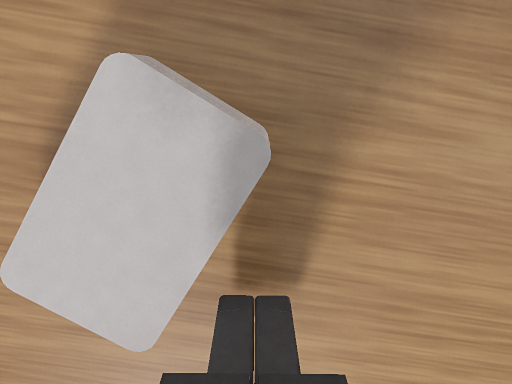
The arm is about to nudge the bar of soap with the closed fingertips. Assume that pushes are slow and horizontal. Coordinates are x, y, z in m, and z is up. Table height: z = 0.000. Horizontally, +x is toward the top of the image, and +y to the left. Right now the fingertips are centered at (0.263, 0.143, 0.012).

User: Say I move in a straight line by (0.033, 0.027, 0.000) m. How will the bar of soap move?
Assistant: It slides along with almost no turn.

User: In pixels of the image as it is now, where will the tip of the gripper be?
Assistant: (174, 236)
